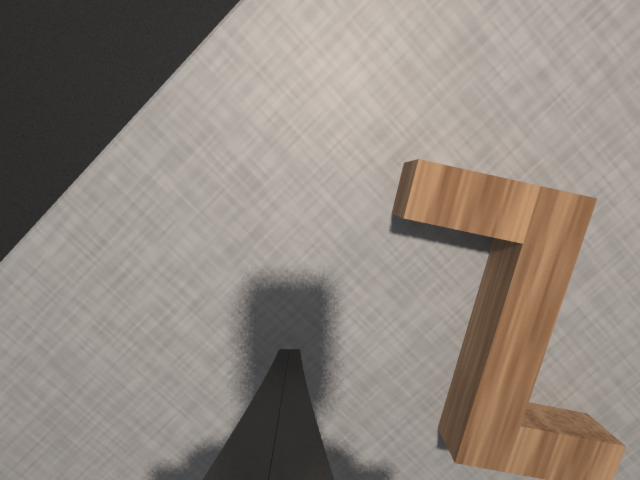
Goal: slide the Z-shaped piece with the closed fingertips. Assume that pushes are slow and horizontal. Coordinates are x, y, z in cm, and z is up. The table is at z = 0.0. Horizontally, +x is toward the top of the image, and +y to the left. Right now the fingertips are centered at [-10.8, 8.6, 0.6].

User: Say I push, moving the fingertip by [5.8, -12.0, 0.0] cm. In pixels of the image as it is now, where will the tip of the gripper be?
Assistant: [610, 206]

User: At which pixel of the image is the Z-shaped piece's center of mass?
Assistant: [507, 328]

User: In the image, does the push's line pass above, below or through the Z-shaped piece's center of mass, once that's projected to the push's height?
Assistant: Above it

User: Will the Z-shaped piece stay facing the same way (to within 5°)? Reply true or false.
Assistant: false

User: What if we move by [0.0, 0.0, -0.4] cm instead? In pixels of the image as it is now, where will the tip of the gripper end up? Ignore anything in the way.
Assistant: [290, 349]
